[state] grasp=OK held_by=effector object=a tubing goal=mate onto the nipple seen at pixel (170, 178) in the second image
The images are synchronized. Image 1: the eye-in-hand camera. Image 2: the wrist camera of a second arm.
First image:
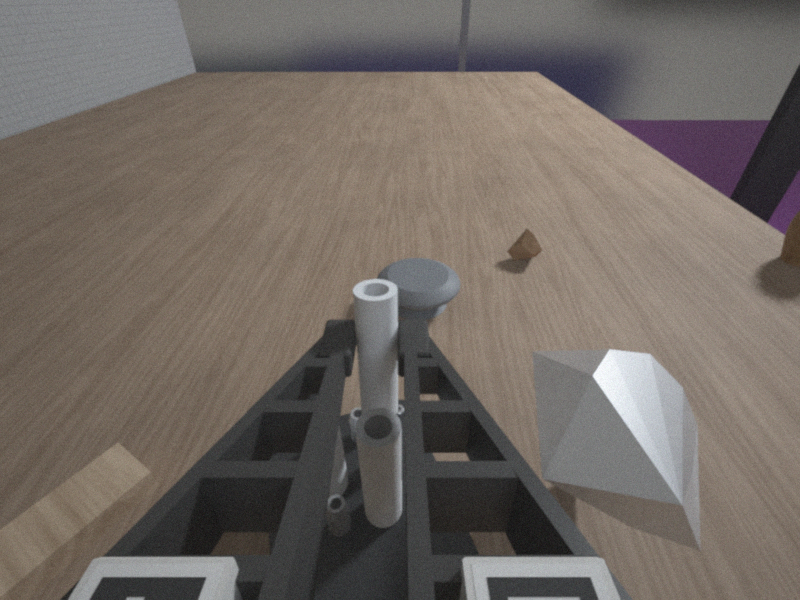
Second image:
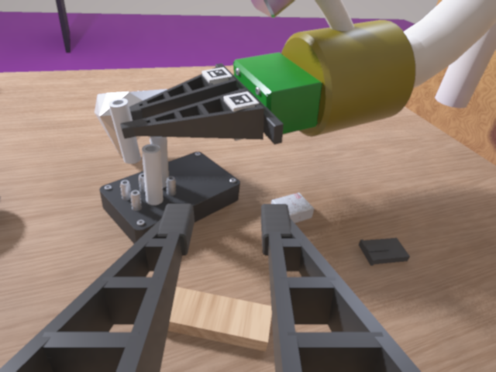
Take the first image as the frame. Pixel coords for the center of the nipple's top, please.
(335,503)
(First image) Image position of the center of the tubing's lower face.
(379,408)
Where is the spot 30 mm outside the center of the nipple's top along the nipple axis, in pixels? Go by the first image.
(322,440)
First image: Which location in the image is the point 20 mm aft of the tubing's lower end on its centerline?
(377,356)
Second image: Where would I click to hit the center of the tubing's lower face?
(132,159)
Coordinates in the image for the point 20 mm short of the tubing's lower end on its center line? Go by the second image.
(126,133)
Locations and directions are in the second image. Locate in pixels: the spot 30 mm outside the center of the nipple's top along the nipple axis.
(169,140)
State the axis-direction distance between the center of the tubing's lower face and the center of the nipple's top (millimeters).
12.0
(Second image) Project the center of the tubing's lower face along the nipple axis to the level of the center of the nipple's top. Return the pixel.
(134,173)
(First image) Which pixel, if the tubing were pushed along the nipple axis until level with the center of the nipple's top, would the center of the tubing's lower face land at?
(381,432)
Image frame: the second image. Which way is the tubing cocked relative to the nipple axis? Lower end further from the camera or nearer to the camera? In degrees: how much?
0.7° further
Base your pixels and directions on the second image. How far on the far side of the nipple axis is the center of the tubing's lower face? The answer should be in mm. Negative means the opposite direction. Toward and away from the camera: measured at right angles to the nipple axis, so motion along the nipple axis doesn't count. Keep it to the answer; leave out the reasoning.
7.8
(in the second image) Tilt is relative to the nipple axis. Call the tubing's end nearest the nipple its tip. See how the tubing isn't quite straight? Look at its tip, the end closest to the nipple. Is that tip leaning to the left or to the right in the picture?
Right
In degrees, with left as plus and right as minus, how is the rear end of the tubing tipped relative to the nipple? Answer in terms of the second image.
+6.7°
